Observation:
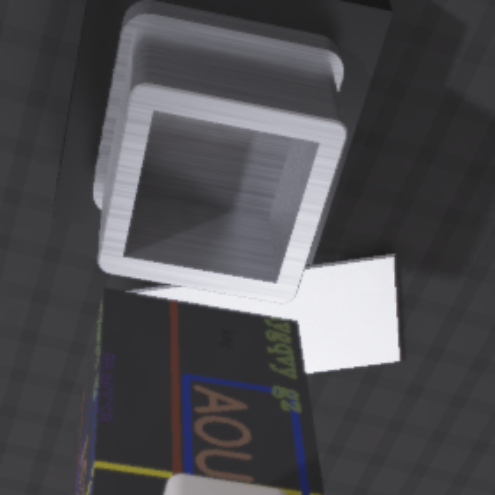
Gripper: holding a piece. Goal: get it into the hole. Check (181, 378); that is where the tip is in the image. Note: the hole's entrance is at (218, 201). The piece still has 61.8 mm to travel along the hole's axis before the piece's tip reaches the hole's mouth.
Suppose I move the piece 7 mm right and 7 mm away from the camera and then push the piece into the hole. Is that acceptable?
Yes. It's already straight, so go ahead.
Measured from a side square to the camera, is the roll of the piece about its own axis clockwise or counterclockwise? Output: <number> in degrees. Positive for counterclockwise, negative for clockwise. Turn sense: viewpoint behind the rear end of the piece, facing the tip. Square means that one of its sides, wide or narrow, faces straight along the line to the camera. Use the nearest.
-13
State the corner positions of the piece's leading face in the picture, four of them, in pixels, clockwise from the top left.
(109, 290), (290, 320), (246, 457), (80, 432)
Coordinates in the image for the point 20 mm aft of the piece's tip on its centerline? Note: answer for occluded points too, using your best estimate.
(184, 471)
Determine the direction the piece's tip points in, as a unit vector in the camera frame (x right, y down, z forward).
[-0.01, -0.65, 0.76]
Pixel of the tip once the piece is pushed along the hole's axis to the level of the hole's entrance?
(178, 170)
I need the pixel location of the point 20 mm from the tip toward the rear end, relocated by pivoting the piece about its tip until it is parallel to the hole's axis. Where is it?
(183, 471)
